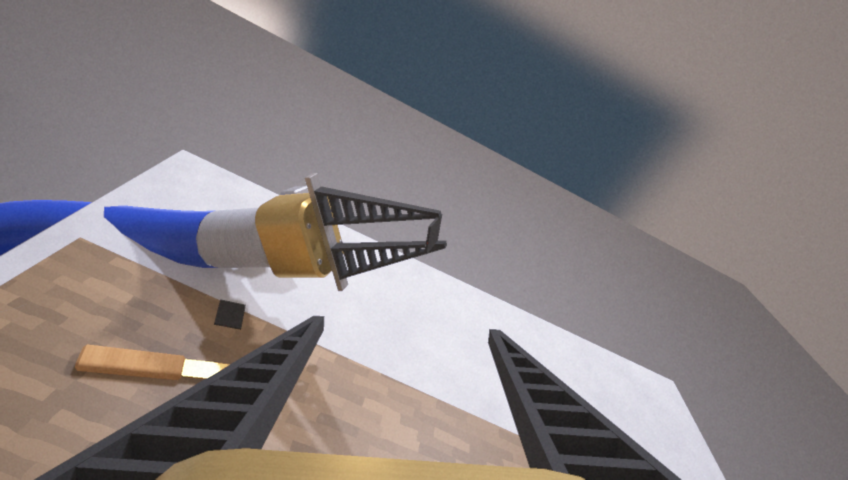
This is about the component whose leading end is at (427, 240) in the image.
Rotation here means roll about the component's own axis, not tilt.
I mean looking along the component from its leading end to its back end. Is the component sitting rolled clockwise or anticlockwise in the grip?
Clockwise
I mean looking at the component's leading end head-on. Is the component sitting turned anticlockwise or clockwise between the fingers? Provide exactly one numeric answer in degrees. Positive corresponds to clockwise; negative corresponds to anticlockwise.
18
